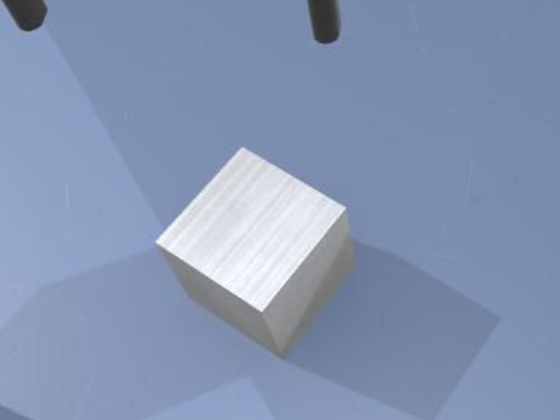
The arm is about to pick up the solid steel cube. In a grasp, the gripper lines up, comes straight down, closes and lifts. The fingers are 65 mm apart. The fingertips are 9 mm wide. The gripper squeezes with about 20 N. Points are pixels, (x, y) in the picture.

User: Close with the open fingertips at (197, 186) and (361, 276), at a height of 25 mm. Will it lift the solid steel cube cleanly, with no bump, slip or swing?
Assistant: Yes
